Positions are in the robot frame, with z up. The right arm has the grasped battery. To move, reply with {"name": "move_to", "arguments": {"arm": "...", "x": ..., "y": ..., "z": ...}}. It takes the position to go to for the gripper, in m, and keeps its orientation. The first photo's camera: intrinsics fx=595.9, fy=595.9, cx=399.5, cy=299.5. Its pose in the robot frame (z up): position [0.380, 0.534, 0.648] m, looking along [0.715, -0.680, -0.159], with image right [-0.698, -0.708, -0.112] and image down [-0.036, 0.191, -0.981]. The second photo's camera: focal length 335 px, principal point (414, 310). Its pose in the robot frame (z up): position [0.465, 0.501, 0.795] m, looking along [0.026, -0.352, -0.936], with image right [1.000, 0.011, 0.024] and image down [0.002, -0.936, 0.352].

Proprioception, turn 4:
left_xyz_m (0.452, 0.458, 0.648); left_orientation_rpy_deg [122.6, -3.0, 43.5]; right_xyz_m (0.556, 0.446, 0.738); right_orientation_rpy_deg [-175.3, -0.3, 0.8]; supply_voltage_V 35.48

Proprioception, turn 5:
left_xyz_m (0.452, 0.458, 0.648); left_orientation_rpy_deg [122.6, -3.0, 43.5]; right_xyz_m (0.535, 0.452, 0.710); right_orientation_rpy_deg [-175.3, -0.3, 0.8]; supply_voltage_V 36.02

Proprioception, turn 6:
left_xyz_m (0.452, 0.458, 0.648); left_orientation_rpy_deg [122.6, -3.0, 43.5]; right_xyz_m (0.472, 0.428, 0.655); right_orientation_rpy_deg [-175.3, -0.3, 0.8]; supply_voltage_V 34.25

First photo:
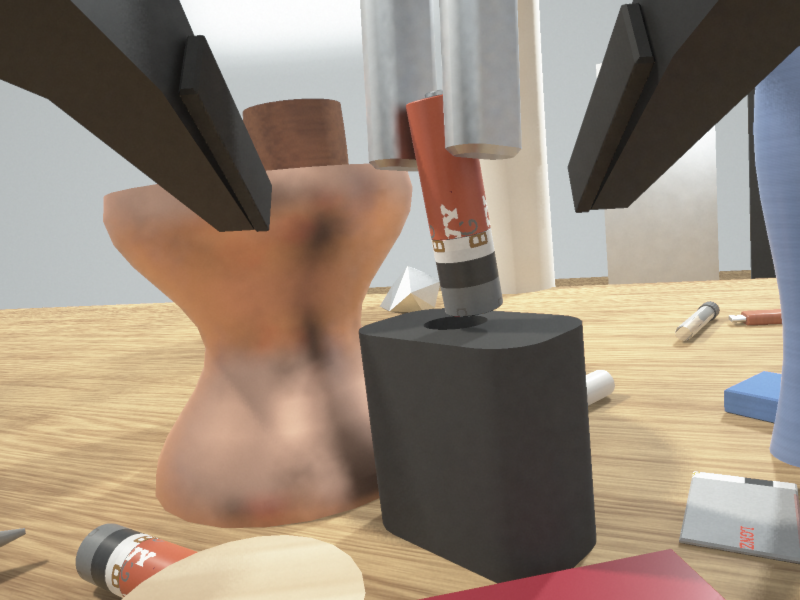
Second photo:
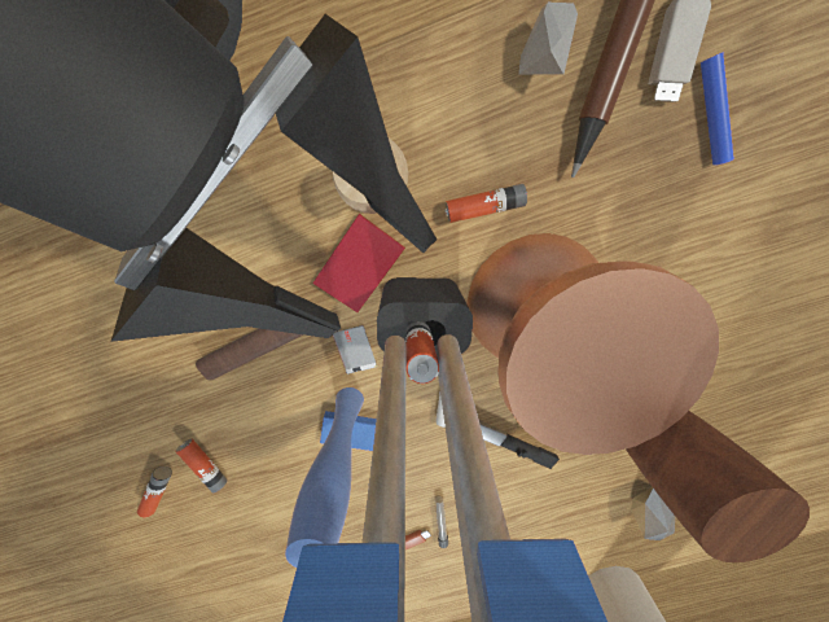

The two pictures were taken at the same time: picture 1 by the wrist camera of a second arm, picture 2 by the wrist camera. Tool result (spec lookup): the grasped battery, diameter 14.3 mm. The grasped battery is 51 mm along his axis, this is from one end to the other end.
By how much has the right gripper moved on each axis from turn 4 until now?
(-0.084, -0.018, -0.083)
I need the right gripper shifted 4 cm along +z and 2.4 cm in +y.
{"name": "move_to", "arguments": {"arm": "right", "x": 0.472, "y": 0.452, "z": 0.695}}
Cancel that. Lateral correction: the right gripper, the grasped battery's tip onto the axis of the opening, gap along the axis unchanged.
{"name": "move_to", "arguments": {"arm": "right", "x": 0.480, "y": 0.426, "z": 0.655}}
